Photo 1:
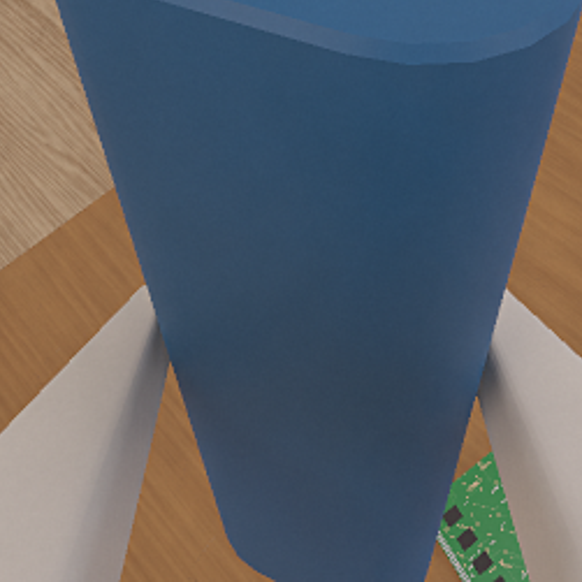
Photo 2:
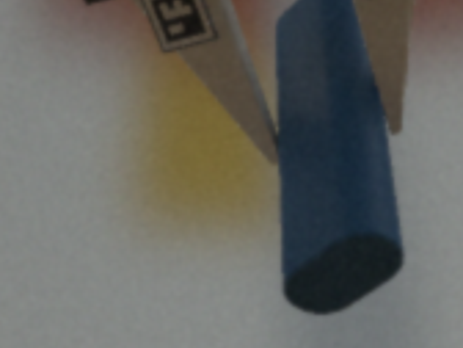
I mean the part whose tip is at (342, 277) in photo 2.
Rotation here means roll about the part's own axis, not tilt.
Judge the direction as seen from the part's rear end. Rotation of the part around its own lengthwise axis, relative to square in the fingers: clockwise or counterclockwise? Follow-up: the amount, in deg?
26 degrees clockwise
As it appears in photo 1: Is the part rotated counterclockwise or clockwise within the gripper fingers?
Clockwise
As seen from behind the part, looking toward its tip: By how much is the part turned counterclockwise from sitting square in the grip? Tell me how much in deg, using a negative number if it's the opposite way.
-26
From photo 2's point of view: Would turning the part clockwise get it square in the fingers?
Yes
